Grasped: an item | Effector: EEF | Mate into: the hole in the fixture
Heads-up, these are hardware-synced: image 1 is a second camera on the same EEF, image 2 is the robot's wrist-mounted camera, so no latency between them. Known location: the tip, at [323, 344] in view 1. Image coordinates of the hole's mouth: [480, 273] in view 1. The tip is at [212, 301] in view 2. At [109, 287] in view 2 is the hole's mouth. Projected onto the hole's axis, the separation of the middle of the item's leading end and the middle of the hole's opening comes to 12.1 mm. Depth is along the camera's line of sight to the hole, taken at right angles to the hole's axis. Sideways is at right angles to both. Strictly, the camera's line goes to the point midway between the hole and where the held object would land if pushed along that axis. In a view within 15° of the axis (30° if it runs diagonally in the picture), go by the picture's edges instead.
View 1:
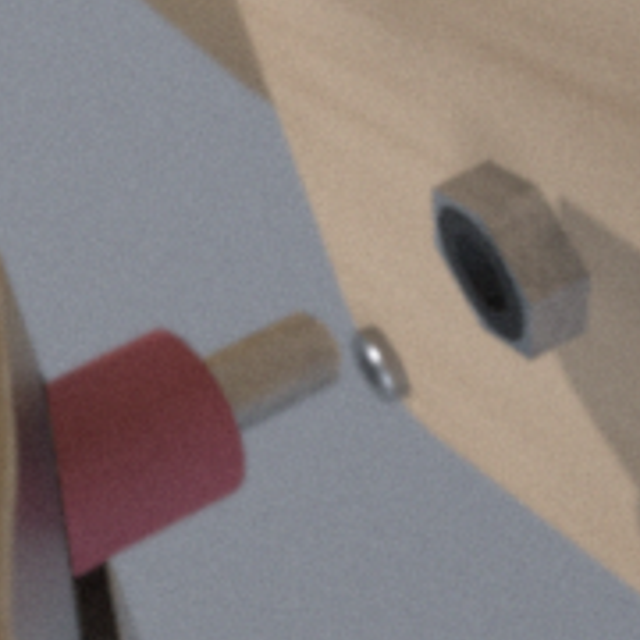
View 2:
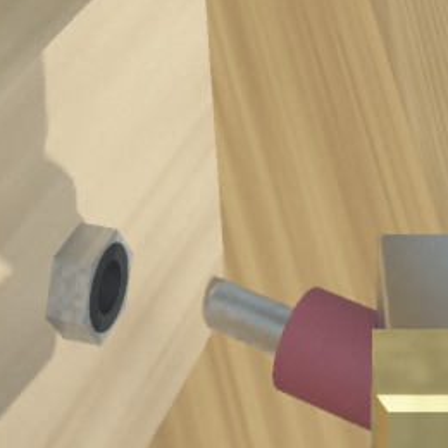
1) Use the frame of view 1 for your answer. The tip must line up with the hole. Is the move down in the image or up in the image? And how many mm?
0.6 mm down
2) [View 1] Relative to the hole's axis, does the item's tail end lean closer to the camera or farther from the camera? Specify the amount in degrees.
12° closer
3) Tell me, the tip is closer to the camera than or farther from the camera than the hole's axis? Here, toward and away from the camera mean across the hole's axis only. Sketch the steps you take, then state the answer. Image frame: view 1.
View 1: tip at [323, 344], hole at [480, 273]
View 2: tip at [212, 301], hole at [109, 287]
Let g be the gap along the axis, d the offset away from view 1's camera, and s the offset downward in view 1
s ≈ -0.6 mm
In view 1 it looks 11.7 mm out along the axis: 0.94 g + 0.33 d = 11.7
In view 2 it looks -0.6 mm across the axis (down is positive): -0.94 d - 0.33 s = -0.6
Solving: g = 12.1 mm, d = 0.8 mm
Answer: Farther
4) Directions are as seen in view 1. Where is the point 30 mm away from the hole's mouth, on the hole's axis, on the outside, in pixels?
[99, 469]
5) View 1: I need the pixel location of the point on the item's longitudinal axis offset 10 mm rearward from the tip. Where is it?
[204, 404]
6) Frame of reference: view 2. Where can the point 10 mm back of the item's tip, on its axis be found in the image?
[291, 334]
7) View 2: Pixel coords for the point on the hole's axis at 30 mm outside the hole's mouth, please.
[364, 335]
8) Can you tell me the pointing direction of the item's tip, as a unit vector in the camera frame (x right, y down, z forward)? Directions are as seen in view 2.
[-0.88, -0.26, 0.40]
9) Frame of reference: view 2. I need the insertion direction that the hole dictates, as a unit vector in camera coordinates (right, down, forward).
[-0.95, -0.10, 0.30]
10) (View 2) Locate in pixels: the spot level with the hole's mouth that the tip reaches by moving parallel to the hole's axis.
[113, 282]
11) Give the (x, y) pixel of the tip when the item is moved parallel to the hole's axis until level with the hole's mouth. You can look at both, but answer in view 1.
[472, 267]
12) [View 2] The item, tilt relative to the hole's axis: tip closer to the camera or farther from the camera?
Farther
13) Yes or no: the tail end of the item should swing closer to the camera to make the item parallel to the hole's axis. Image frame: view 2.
No
